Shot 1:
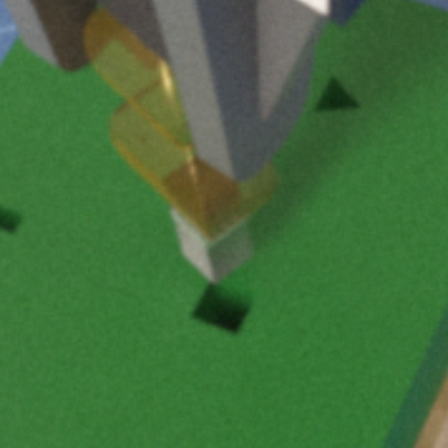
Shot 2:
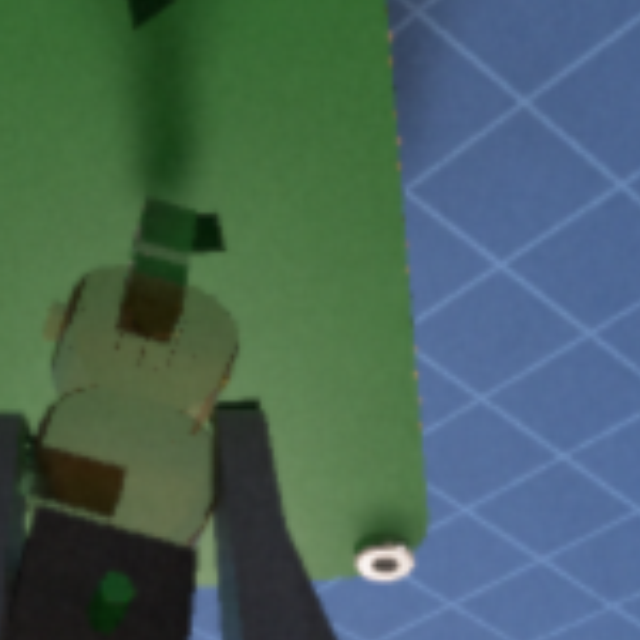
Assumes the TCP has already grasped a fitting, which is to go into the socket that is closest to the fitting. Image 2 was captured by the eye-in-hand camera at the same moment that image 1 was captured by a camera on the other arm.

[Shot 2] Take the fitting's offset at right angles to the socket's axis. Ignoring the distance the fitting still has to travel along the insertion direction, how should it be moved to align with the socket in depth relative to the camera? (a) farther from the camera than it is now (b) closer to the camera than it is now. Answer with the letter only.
a
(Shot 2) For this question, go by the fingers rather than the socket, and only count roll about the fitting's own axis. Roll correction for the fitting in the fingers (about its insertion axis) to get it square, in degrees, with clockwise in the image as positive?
-14°
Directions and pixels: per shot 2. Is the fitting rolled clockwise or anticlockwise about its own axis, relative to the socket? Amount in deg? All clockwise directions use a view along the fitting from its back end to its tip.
clockwise, 25°
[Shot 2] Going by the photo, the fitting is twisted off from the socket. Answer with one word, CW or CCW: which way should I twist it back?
CCW
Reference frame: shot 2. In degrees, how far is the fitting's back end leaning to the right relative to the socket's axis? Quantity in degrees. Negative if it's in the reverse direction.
-5
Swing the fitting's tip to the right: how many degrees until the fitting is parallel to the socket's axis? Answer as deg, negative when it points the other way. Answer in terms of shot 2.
-5
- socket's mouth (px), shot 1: (224, 304)
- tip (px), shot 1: (219, 255)
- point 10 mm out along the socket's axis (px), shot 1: (216, 252)
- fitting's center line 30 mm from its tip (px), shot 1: (165, 50)
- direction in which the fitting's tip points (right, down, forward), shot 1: [0.09, 0.53, 0.84]
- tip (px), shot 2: (165, 221)
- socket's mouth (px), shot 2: (195, 234)
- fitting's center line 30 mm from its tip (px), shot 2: (118, 496)
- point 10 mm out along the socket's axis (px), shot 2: (195, 311)
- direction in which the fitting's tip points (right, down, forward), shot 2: [0.15, -0.57, 0.81]
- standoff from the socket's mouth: 1.9 mm
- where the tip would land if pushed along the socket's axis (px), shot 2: (165, 207)
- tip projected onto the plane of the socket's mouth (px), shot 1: (220, 265)
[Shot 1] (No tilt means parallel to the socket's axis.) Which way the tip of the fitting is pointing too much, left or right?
It points too much to the right.
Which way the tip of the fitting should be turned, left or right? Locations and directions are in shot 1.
It should be turned to the left.
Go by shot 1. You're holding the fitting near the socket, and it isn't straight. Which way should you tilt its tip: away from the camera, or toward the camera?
away
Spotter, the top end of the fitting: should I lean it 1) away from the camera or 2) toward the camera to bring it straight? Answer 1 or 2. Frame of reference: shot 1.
2
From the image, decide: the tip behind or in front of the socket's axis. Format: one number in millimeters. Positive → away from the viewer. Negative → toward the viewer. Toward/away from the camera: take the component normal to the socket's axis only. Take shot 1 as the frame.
4.3
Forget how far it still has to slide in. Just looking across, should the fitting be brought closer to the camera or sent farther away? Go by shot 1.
closer
